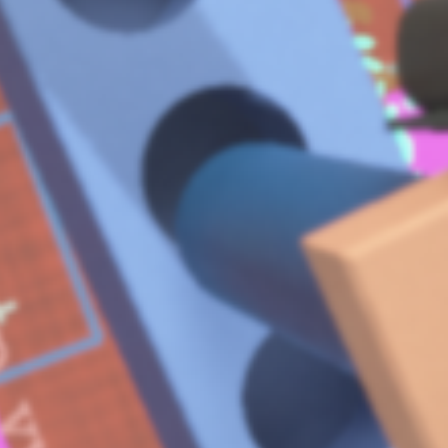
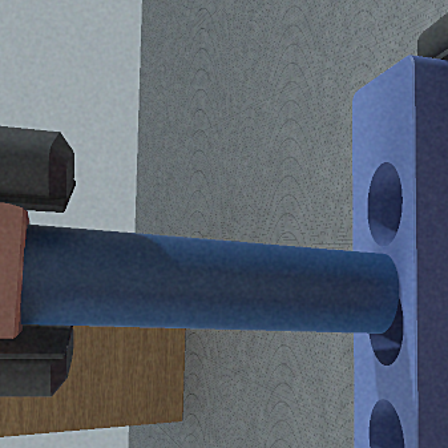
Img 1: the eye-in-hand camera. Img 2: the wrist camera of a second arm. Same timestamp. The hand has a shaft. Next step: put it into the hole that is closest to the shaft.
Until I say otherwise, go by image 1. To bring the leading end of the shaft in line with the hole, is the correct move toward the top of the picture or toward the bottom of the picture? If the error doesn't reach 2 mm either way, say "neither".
up
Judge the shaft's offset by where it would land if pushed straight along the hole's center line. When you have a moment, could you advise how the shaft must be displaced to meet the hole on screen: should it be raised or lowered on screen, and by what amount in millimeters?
Raised, 4.9 mm
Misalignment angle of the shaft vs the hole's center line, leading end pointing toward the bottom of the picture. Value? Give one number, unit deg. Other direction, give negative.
-4
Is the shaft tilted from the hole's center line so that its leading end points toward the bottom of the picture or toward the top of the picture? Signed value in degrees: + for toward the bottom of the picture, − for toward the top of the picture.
-4
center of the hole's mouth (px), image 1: (227, 173)
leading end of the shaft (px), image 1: (258, 227)
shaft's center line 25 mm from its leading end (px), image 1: (334, 254)
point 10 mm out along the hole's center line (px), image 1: (254, 172)
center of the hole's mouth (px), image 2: (384, 323)
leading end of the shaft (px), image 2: (380, 293)
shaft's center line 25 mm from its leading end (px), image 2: (250, 286)
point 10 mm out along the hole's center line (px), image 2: (335, 324)
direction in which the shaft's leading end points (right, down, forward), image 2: [0.90, 0.06, 0.43]
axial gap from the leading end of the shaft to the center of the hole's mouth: 0.0007 m
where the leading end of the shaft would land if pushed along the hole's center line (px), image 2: (383, 293)
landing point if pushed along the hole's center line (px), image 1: (256, 227)
